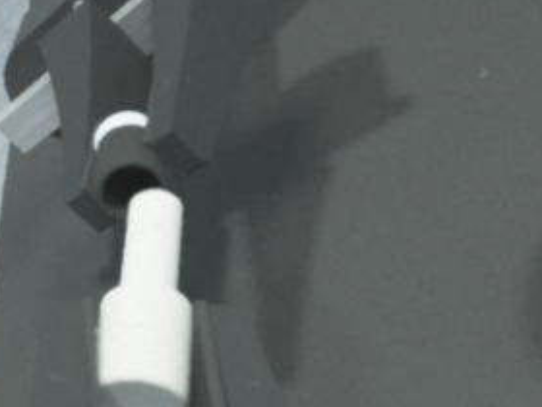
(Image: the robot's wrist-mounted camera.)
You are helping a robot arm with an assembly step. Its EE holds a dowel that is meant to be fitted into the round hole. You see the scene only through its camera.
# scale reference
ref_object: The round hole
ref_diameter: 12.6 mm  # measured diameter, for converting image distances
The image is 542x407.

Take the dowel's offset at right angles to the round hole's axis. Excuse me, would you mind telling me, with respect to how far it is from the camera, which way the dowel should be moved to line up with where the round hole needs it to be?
Farther from the camera

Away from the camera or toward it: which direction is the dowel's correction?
Away from the camera.

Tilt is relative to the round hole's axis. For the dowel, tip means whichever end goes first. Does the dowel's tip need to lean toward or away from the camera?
It needs to lean away from the camera.

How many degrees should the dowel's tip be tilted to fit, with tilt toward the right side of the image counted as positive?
-9°

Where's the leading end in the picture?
(156, 206)

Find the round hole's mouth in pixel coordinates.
(131, 192)

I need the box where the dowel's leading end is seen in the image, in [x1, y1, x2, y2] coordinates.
[133, 190, 179, 222]

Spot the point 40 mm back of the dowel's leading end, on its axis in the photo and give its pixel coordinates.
(138, 392)

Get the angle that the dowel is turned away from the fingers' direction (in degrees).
10°

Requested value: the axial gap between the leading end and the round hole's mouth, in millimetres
21 mm

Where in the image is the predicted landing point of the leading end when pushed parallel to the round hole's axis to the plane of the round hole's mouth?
(149, 154)

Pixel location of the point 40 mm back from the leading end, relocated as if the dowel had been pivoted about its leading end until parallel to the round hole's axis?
(174, 347)
